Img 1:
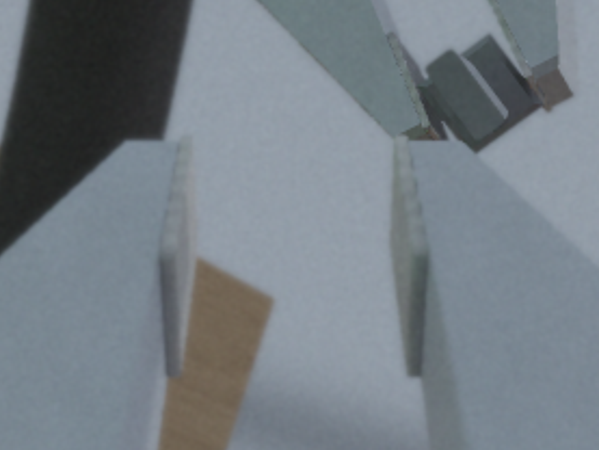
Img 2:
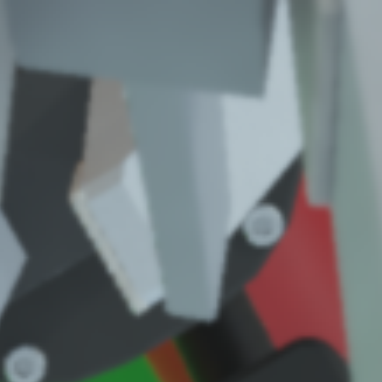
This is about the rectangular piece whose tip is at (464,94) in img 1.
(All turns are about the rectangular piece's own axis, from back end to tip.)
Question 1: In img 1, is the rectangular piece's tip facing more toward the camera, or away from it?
toward
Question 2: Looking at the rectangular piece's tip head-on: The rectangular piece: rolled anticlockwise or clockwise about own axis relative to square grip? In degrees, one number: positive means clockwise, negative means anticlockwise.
-10
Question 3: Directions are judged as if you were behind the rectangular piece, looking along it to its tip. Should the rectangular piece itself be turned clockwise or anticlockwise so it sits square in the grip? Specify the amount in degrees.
anticlockwise, 10 deg
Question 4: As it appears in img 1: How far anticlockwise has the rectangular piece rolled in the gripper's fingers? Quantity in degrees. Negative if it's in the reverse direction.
10
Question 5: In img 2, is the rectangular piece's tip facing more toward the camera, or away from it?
away
